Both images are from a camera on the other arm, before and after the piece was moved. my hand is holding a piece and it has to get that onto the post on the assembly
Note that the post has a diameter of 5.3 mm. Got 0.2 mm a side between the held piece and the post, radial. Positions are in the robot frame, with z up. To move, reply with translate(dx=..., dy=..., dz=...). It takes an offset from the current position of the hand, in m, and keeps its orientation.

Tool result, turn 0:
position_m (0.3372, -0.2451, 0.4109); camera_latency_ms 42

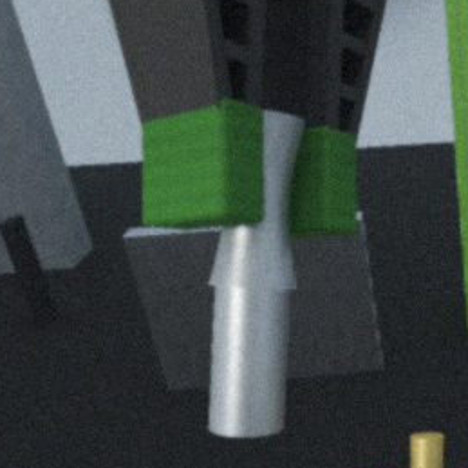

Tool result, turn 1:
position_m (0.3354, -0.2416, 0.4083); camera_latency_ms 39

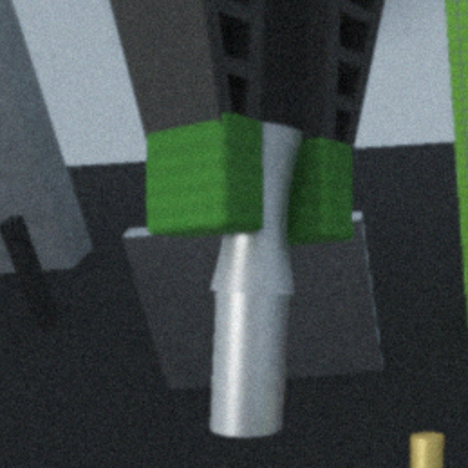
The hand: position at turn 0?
(0.3372, -0.2451, 0.4109)

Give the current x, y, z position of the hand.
(0.3354, -0.2416, 0.4083)
